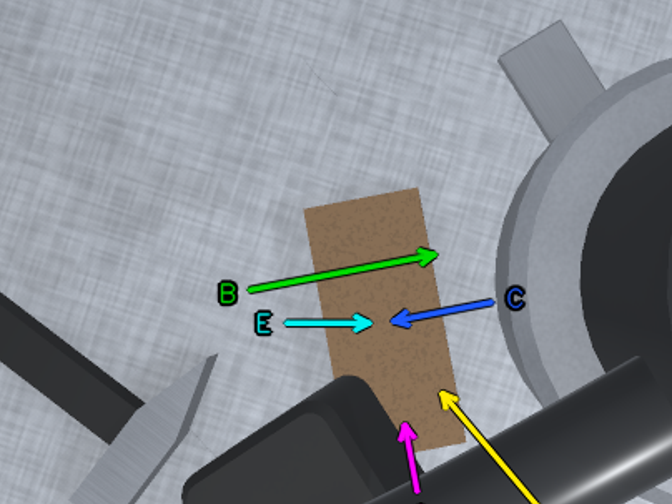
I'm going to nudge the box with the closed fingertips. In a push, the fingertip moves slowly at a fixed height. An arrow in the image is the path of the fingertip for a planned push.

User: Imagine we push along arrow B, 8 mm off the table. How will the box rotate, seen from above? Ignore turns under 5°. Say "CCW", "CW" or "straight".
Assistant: CW
